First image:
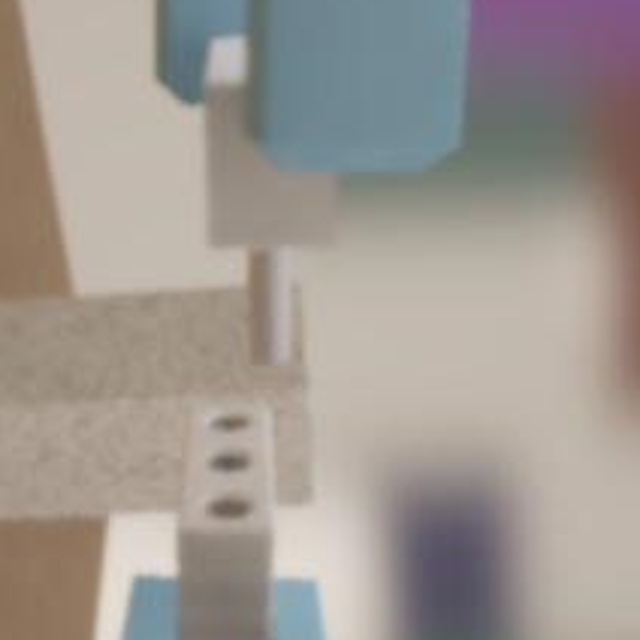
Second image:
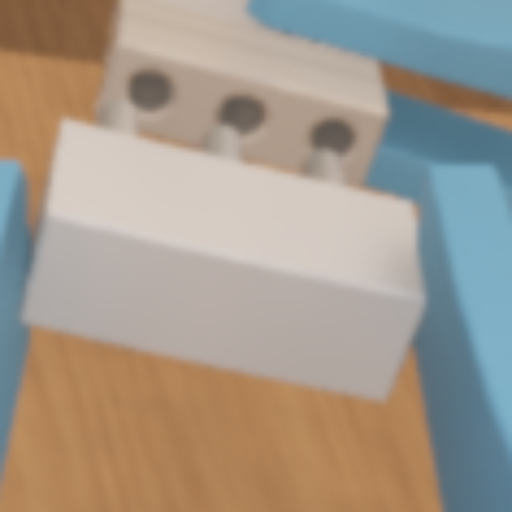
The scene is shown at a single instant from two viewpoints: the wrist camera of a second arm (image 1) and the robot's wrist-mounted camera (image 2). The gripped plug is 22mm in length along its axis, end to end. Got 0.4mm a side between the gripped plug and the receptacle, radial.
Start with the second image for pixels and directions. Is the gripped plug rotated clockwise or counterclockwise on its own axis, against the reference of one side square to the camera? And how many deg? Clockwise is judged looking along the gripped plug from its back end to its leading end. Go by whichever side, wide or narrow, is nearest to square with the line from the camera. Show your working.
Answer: Across its leading end, its midline runs from (99, 113) to (339, 171)
Square to the camera, that would run from (96, 144) to (345, 140)
So it's rolled about 17° clockwise
Answer: 17 degrees clockwise
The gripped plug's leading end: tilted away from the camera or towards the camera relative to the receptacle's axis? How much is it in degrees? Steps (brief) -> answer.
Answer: Leading end at (220, 143)
20 mm back along its center line: (223, 294)
If it were straight, that would be at (218, 282)
The difference has a component of 12.5 px away from the camera
At about 13.05 px/mm, that's 12.5 / 13.05 = 1.0 mm
Its back end leans asin(1.0 / 20) = 3° that way, so its leading end points towards the camera
Answer: 3 degrees towards
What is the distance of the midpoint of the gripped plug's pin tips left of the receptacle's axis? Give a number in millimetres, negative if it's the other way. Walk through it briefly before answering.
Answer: Leading end at (220, 143), receptacle at (241, 118)
Gap along the axis ≈ 12.1 mm
Pushed straight in, it lands at (222, 77)
Its miss has a component of 19.6 px left
Scale that way ≈ 12.02 px/mm
Offset = 19.6 / 12.02 = 1.6 mm
Answer: 1.6
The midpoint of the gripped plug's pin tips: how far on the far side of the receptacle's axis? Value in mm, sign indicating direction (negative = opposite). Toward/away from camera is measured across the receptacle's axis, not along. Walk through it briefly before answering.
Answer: The second image: leading end at (220, 143), receptacle at (241, 118)
The first image: leading end at (267, 318), receptacle at (227, 459)
Let g be the gap along the axis, d the offset away from the second image's camera, and s the offset to the right in the second image
s ≈ -1.6 mm
In the second image it looks 1.9 mm out along the axis: 0.44 g + 0.9 d + 0.01 s = 1.9
In the first image it looks 11.9 mm out along the axis: 0.89 g - 0.13 d - 0.44 s = 11.9
Solving: g = 12.0 mm, d = -3.8 mm
Answer: -3.8
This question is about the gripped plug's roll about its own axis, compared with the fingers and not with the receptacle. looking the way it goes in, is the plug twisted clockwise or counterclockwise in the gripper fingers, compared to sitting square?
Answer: clockwise
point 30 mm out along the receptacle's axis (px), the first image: (235, 111)
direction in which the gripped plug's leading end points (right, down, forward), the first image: [0.02, 0.90, 0.43]
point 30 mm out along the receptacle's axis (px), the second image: (243, 313)
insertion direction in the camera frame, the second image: [0.02, -0.30, 0.95]
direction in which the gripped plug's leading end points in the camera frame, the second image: [0.01, -0.34, 0.94]
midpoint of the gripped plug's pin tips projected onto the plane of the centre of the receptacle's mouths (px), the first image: (263, 446)
